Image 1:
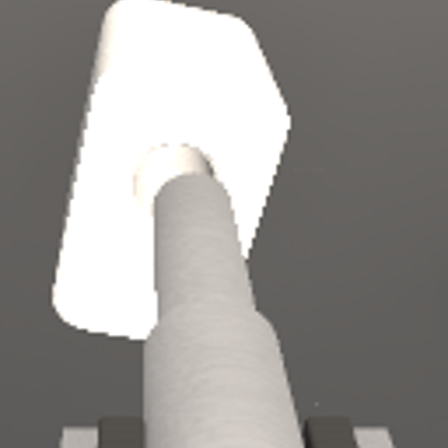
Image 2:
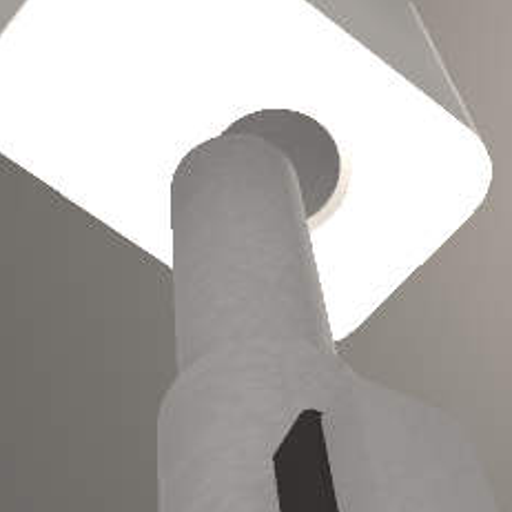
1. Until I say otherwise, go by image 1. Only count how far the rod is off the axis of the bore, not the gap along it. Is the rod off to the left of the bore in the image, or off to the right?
It's off to the right.
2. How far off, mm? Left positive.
-3.9 mm
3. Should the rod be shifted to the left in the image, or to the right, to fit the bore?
It should be shifted to the left.
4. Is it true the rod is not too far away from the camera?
No
